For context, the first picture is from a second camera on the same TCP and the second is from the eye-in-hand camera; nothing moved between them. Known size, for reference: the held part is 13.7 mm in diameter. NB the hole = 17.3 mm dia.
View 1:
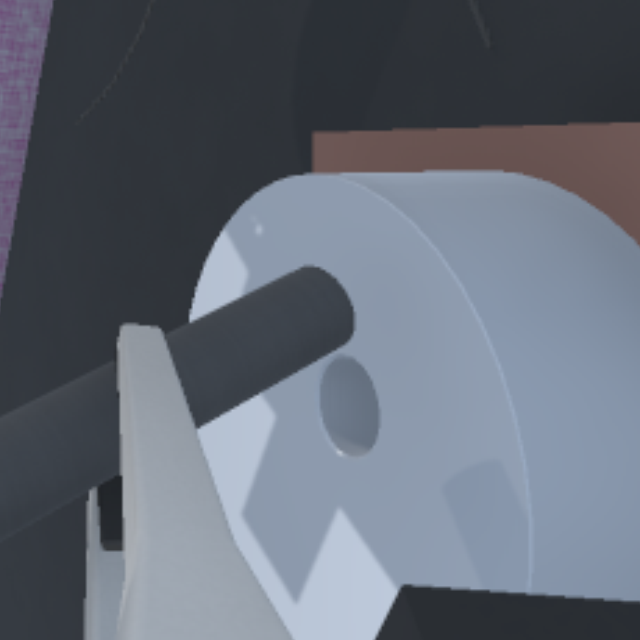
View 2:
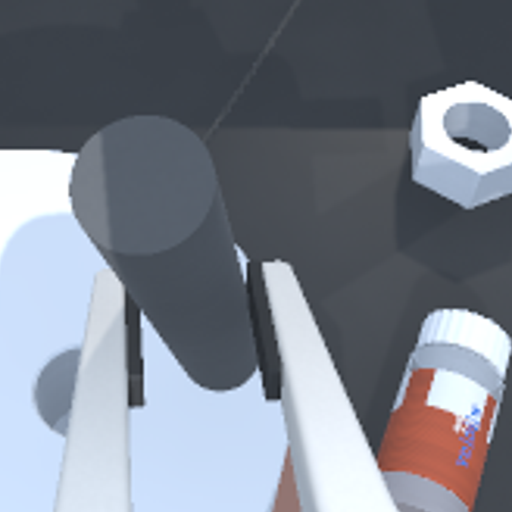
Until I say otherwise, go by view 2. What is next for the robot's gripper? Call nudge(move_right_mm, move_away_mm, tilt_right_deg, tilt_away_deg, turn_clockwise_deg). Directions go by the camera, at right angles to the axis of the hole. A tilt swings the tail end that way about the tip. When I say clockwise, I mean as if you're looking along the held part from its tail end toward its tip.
nudge(-23.2, -0.2, 9, 18, 0)
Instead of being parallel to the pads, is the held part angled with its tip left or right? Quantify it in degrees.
right, 9 degrees
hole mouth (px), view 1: [345, 407]
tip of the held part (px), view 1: [320, 306]
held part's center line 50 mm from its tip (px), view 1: [56, 447]
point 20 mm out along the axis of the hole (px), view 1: [245, 419]
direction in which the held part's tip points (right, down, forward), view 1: [0.80, -0.34, 0.49]
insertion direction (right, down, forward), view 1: [0.93, -0.04, 0.37]
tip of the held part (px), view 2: [220, 349]
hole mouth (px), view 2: [84, 389]
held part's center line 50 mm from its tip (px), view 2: [183, 272]
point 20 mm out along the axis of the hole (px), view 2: [77, 332]
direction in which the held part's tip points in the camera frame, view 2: [0.14, 0.38, 0.91]
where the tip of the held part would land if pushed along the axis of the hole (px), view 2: [216, 387]
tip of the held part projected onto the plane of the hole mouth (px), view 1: [392, 301]
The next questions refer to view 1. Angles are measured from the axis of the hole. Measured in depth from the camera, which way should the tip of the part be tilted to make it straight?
Toward the camera
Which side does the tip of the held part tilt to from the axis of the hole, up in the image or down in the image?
up
